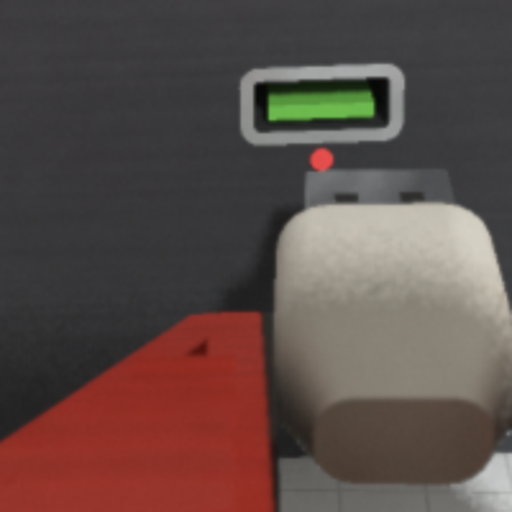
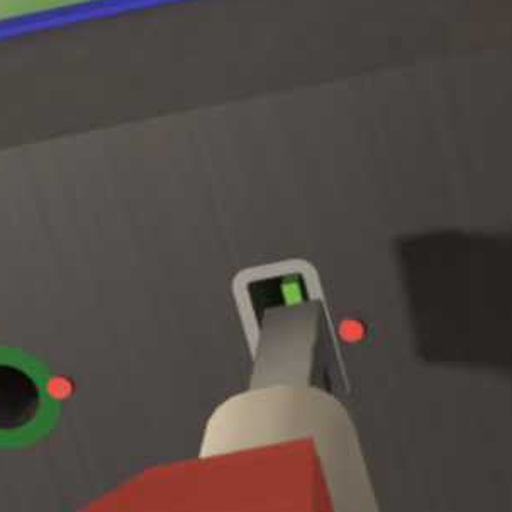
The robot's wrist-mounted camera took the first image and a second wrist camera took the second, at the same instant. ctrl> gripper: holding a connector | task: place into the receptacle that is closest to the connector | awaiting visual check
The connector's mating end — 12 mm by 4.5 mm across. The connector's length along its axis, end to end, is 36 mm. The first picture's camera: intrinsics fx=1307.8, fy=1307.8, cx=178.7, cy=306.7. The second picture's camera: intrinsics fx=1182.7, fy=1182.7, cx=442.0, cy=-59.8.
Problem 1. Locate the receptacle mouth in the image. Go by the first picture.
[321, 105]

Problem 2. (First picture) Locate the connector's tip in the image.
[375, 193]

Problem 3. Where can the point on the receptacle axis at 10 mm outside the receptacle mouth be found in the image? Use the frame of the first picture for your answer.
[329, 146]

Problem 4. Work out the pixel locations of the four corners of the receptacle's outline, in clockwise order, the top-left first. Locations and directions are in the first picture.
[252, 81], [391, 76], [389, 128], [254, 133]

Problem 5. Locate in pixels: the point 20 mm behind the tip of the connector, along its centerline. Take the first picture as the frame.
[388, 309]

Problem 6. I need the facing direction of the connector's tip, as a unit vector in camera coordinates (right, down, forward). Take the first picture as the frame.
[0.08, -0.50, 0.86]

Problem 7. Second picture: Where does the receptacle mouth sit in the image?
[291, 340]

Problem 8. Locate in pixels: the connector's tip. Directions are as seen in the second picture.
[312, 368]

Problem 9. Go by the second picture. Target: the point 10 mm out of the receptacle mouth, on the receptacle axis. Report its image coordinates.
[275, 413]

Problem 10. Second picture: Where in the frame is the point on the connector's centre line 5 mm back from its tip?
[306, 412]

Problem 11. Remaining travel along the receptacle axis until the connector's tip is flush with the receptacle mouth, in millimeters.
11.0 mm

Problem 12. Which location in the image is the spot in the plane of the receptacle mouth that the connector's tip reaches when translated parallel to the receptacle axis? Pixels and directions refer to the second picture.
[326, 291]

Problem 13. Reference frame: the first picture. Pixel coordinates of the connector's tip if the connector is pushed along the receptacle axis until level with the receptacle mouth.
[363, 144]

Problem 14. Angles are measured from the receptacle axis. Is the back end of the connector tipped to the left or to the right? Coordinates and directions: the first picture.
left

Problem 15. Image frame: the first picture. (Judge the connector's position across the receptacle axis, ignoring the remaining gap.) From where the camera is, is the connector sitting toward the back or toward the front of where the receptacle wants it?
back
